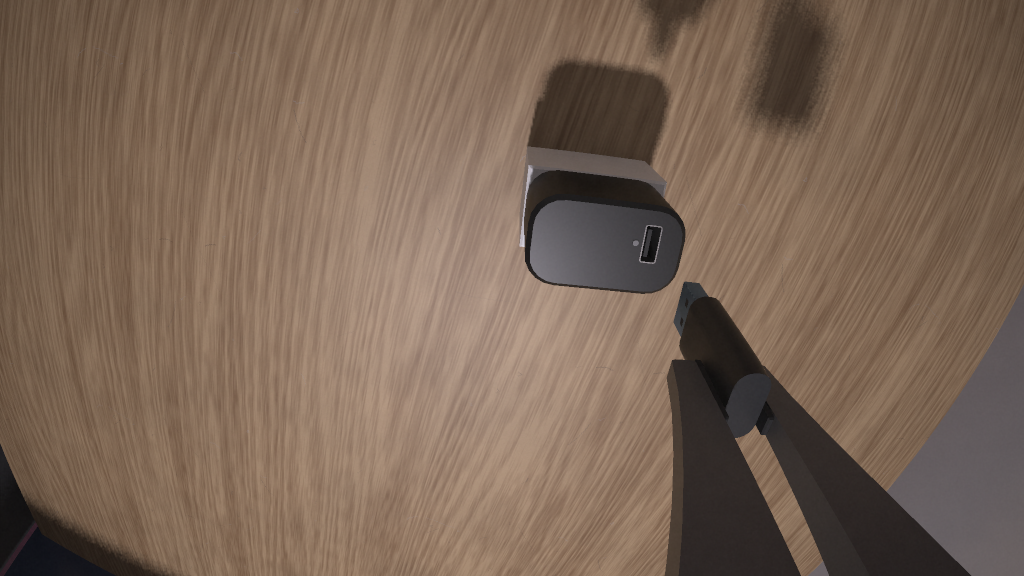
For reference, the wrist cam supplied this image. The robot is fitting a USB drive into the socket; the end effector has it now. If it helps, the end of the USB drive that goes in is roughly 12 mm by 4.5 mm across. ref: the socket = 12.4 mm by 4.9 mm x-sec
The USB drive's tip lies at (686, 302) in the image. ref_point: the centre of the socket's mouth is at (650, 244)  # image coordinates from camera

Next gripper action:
It's lined up and straight, so slide it straight in.
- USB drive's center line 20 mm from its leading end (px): (709, 343)
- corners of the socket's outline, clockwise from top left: (647, 225), (661, 227), (654, 262), (640, 261)
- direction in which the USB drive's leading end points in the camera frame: [0.01, -0.44, 0.90]
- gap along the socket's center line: 41.2 mm
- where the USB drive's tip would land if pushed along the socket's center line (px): (650, 244)
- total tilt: 0.2°
